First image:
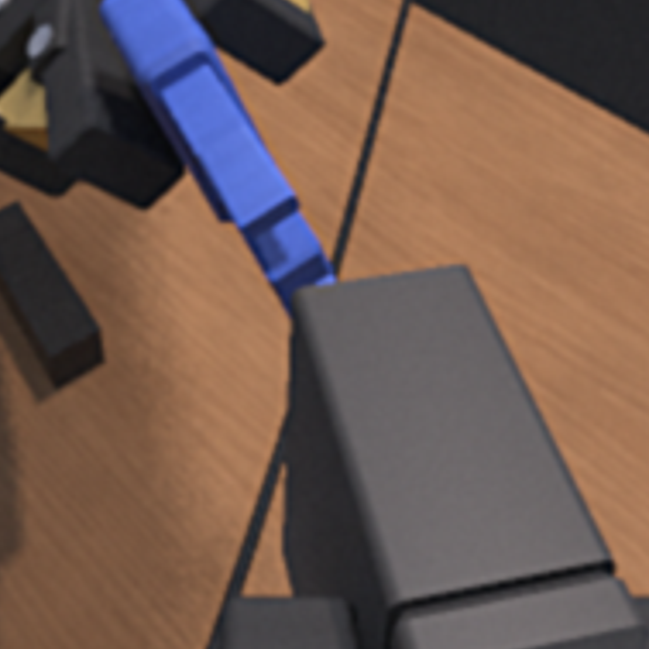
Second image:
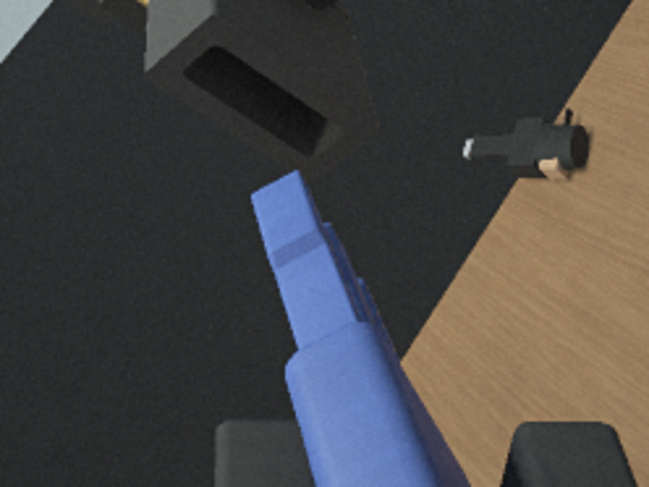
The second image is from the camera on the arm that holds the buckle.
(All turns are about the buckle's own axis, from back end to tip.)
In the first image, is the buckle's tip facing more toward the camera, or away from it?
Toward

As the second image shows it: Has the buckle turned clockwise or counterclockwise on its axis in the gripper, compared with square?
Counterclockwise

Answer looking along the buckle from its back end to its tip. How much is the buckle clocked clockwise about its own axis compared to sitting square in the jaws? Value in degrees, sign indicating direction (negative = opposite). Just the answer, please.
-26
